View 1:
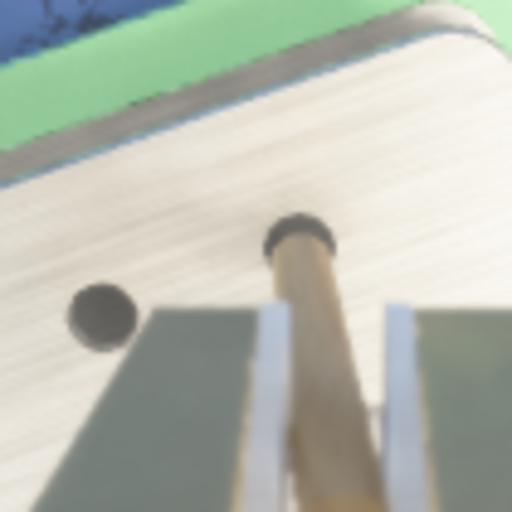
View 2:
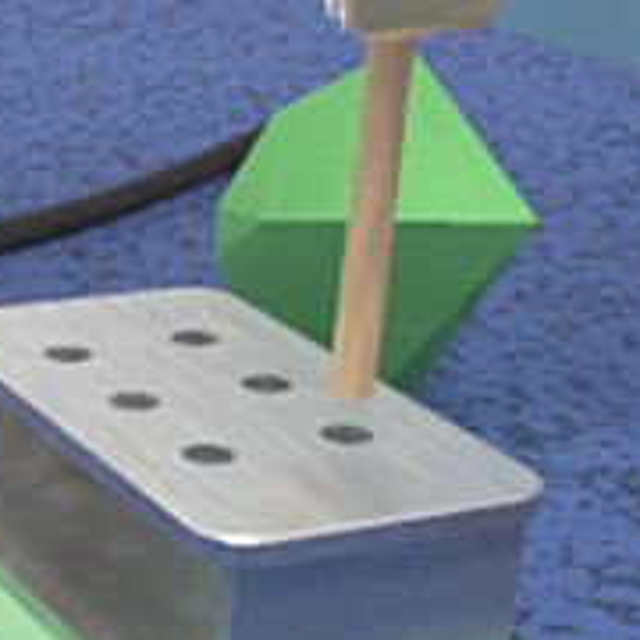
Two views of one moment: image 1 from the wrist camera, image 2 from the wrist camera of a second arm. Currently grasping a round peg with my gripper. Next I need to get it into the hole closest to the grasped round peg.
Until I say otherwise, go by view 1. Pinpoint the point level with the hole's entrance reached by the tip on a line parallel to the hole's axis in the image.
(302, 248)
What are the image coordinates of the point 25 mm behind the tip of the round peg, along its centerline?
(314, 342)
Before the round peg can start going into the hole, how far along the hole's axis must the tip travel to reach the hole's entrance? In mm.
5.4 mm
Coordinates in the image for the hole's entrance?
(299, 248)
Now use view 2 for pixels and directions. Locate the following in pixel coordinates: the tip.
(351, 391)
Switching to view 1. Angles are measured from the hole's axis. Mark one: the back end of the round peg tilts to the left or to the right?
right
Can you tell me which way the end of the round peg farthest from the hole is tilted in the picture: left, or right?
Right
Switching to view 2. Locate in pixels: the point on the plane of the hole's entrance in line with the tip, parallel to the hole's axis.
(347, 435)
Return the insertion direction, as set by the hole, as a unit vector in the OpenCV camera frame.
[-0.02, 0.90, 0.43]
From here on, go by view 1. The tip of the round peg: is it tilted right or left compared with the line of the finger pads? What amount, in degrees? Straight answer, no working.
left, 3°
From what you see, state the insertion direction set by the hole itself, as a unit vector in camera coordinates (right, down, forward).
[-0.02, -0.18, 0.98]
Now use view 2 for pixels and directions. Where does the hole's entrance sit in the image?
(346, 434)
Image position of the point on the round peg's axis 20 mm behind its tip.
(370, 224)
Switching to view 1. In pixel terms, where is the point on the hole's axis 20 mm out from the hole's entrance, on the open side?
(295, 306)
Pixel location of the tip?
(301, 262)
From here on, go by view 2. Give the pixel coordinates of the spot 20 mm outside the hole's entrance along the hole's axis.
(363, 267)
